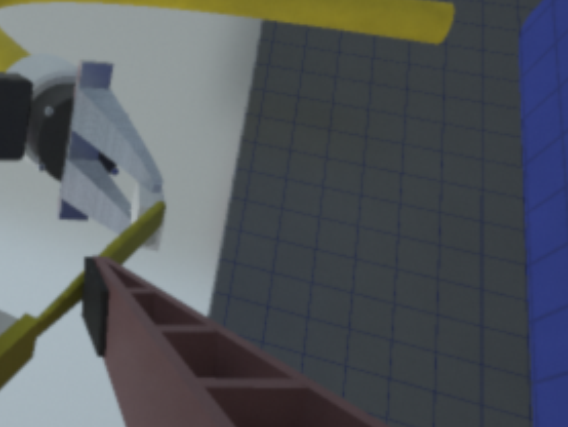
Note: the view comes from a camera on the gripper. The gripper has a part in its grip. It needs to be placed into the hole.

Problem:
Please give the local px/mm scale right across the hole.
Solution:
2.6

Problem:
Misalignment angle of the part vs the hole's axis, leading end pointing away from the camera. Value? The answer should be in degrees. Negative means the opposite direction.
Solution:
5

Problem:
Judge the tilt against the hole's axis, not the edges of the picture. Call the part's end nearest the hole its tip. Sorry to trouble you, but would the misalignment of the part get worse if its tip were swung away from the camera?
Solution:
Yes

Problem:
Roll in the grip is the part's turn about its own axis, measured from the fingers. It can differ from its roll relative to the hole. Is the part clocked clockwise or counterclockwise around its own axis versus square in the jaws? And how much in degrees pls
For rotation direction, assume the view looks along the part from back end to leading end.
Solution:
clockwise, 8°

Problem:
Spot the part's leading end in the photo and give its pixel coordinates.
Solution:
(161, 211)

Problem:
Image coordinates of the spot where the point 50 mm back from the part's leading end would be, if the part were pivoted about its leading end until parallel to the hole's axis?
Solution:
(171, 269)

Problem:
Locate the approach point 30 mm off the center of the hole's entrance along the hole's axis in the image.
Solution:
(152, 260)

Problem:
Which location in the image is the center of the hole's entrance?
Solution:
(149, 228)

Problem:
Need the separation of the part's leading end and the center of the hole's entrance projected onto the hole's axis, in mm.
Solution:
12 mm

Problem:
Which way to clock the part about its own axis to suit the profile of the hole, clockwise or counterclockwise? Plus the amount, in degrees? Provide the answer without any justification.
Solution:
counterclockwise, 2°

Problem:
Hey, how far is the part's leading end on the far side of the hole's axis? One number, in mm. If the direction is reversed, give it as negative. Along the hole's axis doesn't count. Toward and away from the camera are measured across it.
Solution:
-11

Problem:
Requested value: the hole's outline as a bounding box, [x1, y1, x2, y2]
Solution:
[137, 211, 160, 245]

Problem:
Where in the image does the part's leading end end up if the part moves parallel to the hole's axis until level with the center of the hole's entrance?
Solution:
(160, 200)

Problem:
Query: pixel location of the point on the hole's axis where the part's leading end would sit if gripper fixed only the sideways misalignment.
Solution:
(150, 240)

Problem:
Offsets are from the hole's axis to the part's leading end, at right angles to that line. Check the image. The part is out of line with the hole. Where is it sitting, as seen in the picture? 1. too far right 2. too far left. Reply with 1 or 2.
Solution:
1

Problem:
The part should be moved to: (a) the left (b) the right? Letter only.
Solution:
a

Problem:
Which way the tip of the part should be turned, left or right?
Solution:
It should be turned to the left.

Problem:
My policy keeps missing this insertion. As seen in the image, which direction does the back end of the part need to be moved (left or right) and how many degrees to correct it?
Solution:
Right, 20 degrees
